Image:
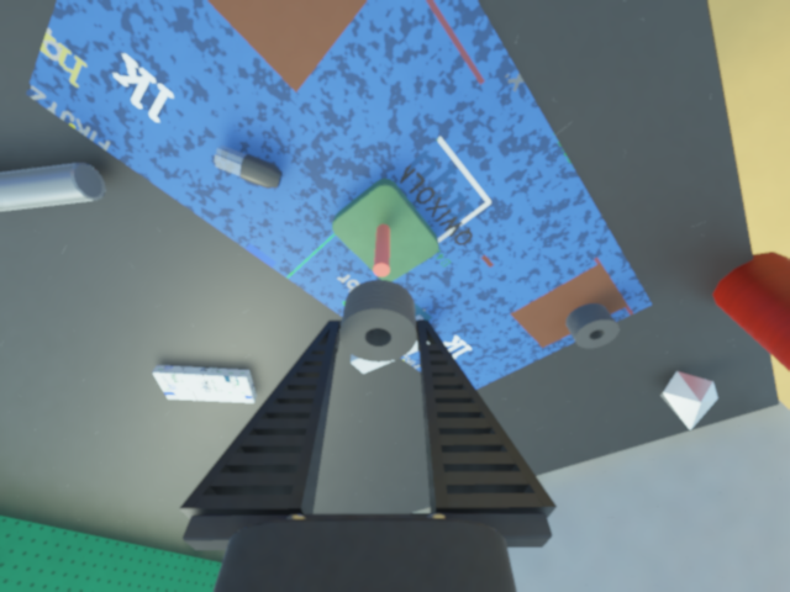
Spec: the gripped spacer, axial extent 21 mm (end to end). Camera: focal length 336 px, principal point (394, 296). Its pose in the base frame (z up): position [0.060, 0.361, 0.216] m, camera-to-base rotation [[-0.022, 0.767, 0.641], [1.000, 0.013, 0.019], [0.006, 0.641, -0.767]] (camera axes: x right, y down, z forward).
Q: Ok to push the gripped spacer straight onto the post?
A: Yes. It's lined up and straight, so slide it straight on.
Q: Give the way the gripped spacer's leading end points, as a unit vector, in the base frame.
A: [0.00, 0.01, -1.00]
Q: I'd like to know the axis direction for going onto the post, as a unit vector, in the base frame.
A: [0.00, 0.00, -1.00]
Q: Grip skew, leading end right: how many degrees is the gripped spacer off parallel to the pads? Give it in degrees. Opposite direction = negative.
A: 0
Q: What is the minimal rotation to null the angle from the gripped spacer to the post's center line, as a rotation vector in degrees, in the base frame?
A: [0, 0, 0]
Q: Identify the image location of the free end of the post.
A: (381, 270)
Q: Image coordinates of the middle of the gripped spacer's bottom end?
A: (379, 307)
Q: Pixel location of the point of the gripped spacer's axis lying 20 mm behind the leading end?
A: (378, 336)
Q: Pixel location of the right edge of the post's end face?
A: (389, 270)
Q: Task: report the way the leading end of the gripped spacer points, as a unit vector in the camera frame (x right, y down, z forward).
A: [0.00, -0.64, 0.77]
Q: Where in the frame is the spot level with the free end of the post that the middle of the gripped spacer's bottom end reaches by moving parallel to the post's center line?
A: (381, 268)
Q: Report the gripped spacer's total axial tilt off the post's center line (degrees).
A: 0°
